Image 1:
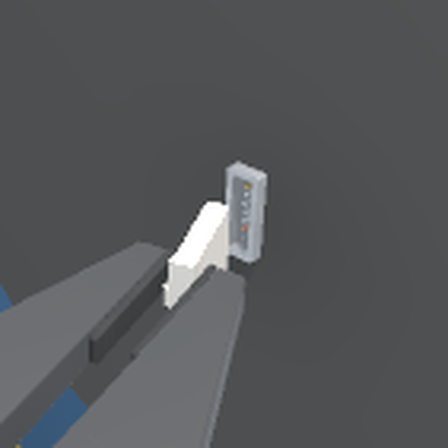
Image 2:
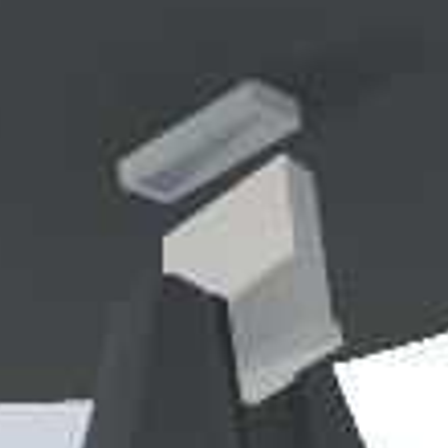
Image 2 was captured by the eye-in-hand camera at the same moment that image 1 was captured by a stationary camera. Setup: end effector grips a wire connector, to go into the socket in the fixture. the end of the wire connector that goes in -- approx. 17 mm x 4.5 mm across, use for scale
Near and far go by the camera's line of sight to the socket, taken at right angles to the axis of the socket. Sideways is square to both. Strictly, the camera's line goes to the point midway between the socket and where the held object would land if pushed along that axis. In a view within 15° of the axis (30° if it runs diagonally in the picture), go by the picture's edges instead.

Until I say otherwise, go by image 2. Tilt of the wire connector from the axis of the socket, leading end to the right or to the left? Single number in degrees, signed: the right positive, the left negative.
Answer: +5

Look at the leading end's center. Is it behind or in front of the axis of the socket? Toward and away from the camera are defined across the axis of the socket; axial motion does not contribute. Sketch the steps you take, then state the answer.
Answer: Image 2: leading end at [236, 205], socket at [210, 156]
Image 1: leading end at [218, 235], socket at [239, 215]
Let g be the gap along the axis, d the offset away from image 2's camera, and s the offset to the right in image 2
s ≈ 1.8 mm
In image 2 it looks 5.5 mm out along the axis: 0.87 g + 0.49 d = 5.5
In image 1 it looks 1.4 mm across the axis (down is positive): -0.99 d + 0.13 s = 1.4
Solving: g = 7.0 mm, d = -1.2 mm
Answer: In front

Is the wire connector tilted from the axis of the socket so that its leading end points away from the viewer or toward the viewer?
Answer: Away

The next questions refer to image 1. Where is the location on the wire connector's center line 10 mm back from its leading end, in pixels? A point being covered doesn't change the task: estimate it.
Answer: [202, 263]

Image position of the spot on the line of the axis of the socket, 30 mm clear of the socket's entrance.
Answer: [149, 267]

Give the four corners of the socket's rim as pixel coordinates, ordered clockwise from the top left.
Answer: [233, 174], [252, 182], [246, 255], [227, 247]

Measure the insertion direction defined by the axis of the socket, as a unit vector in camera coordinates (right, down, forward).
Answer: [0.72, -0.28, 0.64]

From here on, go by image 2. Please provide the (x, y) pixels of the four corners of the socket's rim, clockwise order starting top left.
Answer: [137, 184], [255, 113], [285, 126], [168, 195]

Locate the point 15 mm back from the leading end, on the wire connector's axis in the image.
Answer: [243, 314]

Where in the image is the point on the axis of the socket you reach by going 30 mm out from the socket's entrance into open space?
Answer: [256, 423]

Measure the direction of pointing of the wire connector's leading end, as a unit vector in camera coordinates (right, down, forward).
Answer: [-0.01, -0.74, 0.68]

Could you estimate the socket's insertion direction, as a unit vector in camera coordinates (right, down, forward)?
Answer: [-0.13, -0.91, 0.40]

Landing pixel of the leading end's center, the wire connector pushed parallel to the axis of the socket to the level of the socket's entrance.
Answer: [225, 147]

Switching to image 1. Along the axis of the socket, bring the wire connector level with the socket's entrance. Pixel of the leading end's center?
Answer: [238, 224]
